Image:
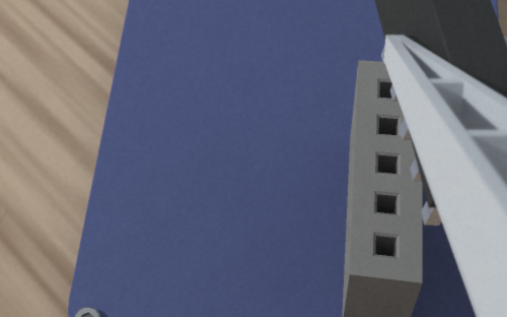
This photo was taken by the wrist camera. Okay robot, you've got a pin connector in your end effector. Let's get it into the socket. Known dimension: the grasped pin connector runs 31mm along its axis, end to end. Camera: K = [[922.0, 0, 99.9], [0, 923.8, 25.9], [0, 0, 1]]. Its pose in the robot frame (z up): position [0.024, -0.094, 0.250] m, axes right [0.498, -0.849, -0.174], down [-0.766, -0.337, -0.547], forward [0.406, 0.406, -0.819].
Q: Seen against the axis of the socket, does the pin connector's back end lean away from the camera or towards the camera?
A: away

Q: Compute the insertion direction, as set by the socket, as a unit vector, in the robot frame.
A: [0.00, 0.00, -1.00]
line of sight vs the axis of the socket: 25.6°

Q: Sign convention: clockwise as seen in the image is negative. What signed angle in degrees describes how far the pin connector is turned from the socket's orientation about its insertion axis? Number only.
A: 11.2

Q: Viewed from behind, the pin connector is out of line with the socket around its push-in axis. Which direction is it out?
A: Counterclockwise

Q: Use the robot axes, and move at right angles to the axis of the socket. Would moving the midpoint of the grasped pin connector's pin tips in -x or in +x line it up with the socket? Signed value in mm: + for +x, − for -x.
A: 1.7

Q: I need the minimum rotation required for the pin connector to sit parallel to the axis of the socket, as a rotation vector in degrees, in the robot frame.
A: [-6, -11, 0]
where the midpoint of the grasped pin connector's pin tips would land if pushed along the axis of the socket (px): [398, 176]
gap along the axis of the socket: 17.4 mm

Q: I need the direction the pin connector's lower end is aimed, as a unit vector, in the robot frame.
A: [-0.20, 0.10, -0.98]
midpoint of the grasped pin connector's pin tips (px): [408, 134]
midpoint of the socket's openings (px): [388, 163]

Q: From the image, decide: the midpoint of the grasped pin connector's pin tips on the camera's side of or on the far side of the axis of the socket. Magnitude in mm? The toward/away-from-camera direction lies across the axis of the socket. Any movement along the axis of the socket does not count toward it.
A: camera's side, 2.1 mm

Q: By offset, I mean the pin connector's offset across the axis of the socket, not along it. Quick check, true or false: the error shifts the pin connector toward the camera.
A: True
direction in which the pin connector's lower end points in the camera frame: [-0.01, 0.65, 0.76]
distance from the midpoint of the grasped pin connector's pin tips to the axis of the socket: 3.2 mm
